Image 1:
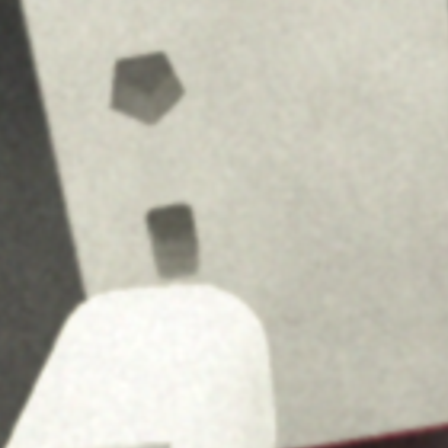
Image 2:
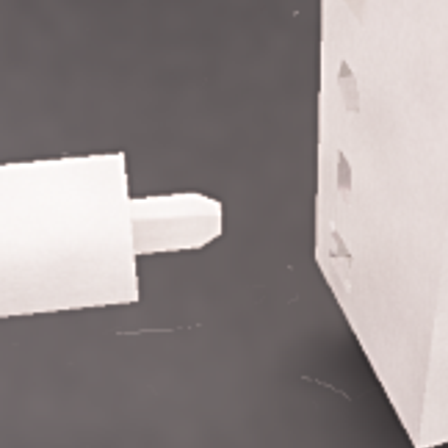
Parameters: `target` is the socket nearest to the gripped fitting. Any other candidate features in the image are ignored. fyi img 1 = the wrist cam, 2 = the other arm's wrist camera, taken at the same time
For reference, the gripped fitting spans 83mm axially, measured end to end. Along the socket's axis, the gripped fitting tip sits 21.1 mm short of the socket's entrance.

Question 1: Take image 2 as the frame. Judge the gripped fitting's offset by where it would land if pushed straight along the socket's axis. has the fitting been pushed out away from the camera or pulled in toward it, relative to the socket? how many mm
pushed out away from the camera, 1.2 mm
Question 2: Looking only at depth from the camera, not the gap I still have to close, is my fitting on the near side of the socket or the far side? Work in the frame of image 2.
It's on the far side.
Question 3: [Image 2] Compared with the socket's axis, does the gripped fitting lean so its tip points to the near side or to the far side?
Near side
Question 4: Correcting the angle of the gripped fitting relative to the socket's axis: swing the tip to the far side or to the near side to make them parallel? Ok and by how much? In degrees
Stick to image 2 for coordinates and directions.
Far side, 6°
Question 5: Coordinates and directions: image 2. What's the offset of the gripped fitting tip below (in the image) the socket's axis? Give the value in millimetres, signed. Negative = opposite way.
1.3
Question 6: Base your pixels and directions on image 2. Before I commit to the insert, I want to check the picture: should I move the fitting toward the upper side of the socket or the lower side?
Move it toward the upper side in the picture.
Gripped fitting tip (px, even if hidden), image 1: (186, 328)
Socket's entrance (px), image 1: (174, 241)
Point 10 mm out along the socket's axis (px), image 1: (178, 273)
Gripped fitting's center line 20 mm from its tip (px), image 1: (159, 418)
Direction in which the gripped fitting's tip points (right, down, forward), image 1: [0.17, -0.44, 0.88]
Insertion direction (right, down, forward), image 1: [0.00, -0.43, 0.90]
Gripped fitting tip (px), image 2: (220, 218)
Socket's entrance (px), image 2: (344, 178)
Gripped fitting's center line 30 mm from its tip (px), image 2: (27, 238)
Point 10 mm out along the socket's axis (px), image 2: (285, 193)
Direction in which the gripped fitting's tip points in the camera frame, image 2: [0.99, -0.11, 0.12]
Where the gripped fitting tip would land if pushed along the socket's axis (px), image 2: (343, 187)
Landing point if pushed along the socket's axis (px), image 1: (177, 255)
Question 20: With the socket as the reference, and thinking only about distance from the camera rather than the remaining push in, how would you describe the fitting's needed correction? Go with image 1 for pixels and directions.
Closer to the camera
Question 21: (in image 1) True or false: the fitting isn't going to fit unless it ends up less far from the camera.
True
